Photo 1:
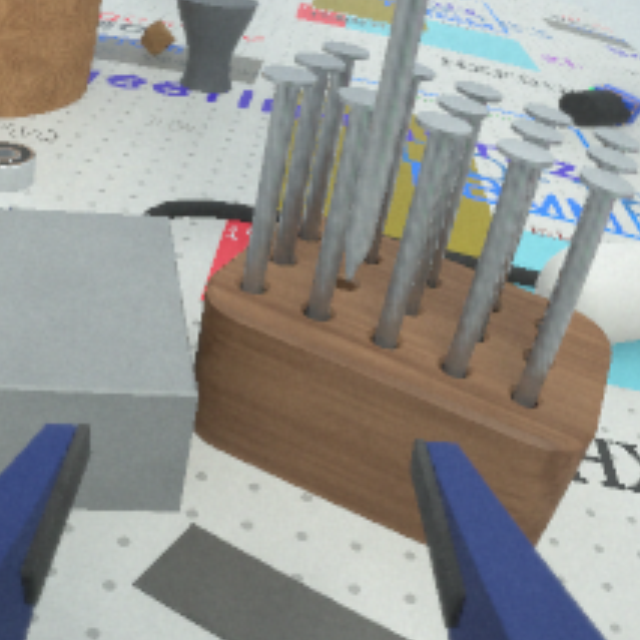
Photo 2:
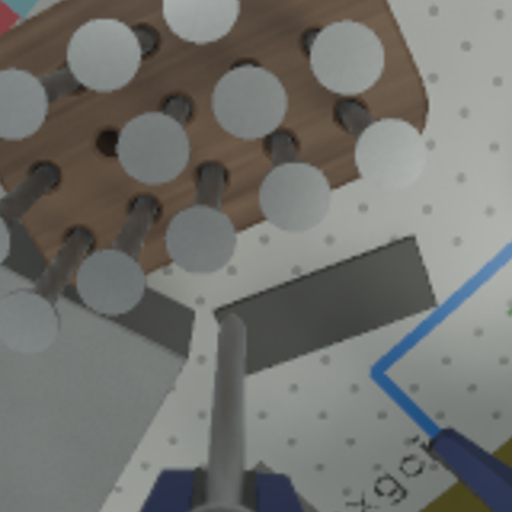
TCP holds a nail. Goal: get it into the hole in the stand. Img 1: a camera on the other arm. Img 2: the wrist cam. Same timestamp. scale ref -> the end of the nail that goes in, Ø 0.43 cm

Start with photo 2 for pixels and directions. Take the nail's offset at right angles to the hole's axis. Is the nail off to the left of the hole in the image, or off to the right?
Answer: It's off to the right.

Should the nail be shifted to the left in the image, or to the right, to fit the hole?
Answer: It should be shifted to the left.

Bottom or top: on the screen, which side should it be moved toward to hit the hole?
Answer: top

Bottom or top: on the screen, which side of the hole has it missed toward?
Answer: bottom
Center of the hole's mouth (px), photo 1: (344, 281)
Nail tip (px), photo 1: (348, 279)
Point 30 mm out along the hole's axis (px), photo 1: (376, 144)
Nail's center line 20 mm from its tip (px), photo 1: (377, 161)
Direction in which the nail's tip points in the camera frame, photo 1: [-0.12, 0.83, 0.55]
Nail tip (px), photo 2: (232, 314)
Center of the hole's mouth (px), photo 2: (109, 143)
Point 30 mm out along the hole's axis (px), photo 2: (79, 176)
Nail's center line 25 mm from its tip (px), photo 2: (230, 377)
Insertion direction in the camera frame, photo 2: [0.09, -0.39, 0.91]
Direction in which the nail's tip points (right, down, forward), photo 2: [0.09, -0.39, 0.91]
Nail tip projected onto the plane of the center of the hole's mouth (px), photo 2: (234, 277)
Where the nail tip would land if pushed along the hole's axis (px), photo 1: (323, 378)
